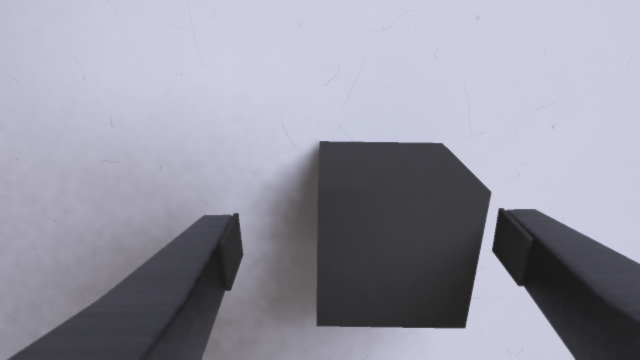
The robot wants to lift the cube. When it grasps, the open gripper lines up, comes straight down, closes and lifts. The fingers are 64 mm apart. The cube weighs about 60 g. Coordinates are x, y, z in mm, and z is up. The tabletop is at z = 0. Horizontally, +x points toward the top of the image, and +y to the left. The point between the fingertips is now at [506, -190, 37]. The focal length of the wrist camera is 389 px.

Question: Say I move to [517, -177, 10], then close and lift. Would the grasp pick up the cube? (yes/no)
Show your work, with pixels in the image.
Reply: Open fingertips: [212, 159] and [420, 155]
Their height above the table: 10 mm
Way in: a finger hits the cube at [455, 191].
Answer: no
